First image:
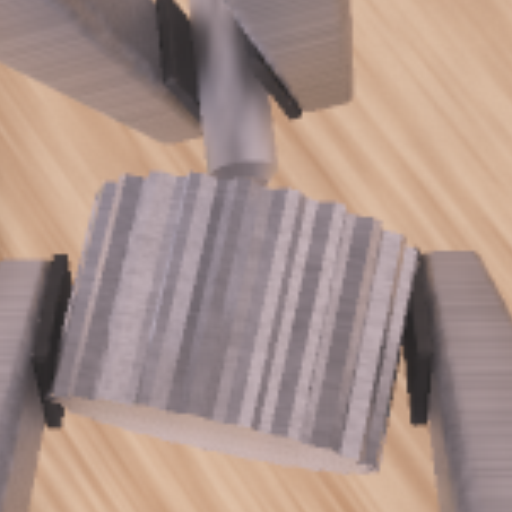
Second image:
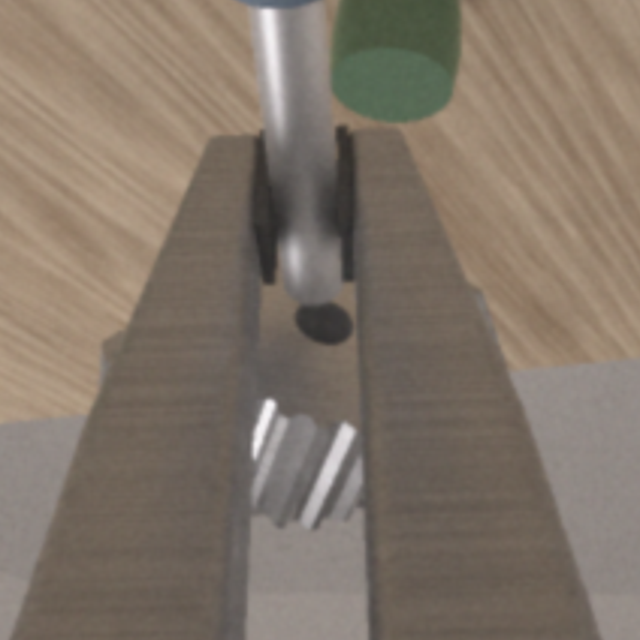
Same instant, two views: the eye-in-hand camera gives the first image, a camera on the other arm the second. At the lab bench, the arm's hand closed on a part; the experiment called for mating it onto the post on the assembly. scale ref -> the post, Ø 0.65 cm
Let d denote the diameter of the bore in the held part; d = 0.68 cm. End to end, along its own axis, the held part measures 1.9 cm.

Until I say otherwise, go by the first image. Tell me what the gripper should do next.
Tilt the part's rear end 19 degrees right, pivoting on its leading end. Shift the part 0.5 mm left and 1.2 mm farther from the camera. Then slide it straight on.
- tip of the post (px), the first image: (244, 185)
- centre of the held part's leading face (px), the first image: (256, 230)
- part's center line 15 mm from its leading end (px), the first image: (220, 392)
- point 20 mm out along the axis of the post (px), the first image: (270, 400)
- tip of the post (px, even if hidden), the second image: (314, 287)
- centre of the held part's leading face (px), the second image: (324, 321)
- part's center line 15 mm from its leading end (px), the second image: (292, 403)
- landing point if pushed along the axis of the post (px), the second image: (321, 294)
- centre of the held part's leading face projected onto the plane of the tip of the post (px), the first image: (249, 180)

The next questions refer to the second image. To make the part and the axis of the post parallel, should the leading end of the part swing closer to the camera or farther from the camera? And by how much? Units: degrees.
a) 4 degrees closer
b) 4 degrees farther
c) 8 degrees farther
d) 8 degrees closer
a

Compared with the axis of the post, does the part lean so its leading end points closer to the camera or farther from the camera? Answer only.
farther
